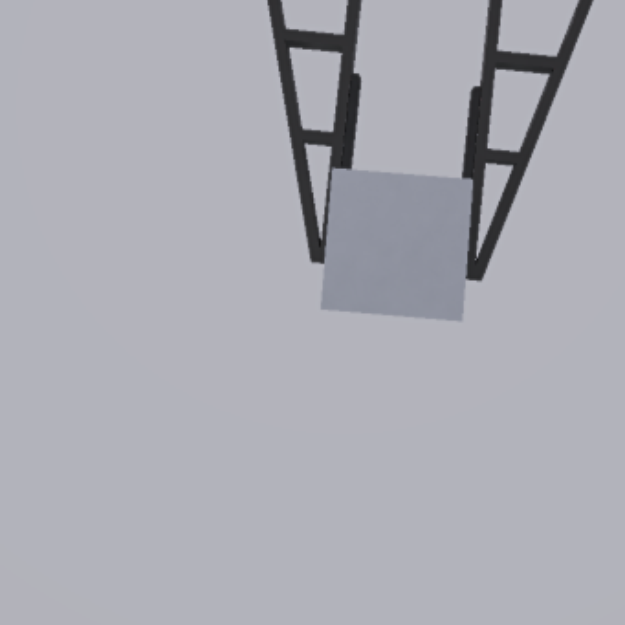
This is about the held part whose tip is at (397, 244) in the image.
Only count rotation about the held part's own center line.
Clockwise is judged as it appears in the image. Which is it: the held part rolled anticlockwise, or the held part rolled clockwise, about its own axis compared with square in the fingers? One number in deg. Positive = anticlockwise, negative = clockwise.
2
